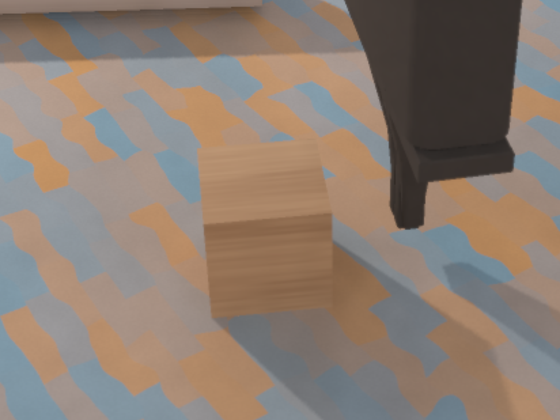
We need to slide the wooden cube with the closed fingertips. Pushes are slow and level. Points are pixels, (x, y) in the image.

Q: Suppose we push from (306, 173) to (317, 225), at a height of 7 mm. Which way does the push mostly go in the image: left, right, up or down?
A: down

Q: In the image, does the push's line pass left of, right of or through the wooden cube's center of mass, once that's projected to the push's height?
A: Right of it

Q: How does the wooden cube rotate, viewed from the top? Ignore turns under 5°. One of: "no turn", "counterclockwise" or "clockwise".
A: clockwise
